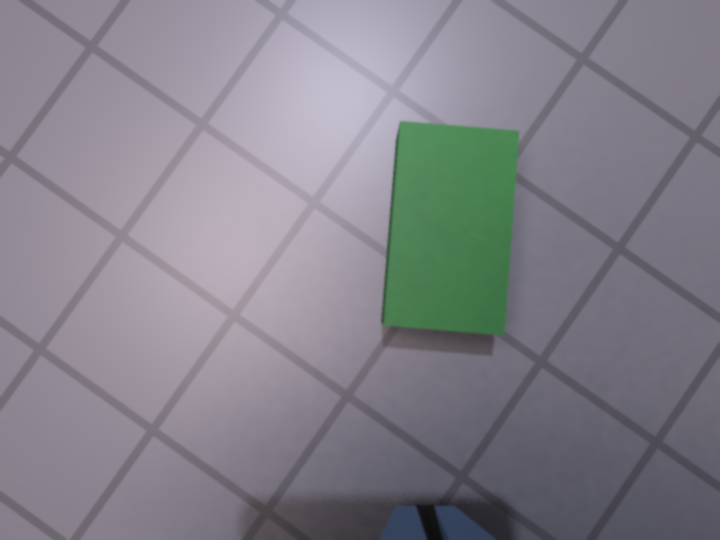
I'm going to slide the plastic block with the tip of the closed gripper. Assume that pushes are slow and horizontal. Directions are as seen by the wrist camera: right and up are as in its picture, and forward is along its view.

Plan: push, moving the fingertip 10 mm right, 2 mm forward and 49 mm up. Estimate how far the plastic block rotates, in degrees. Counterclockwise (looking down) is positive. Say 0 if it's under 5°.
7

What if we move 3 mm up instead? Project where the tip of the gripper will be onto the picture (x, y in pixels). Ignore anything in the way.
[424, 502]
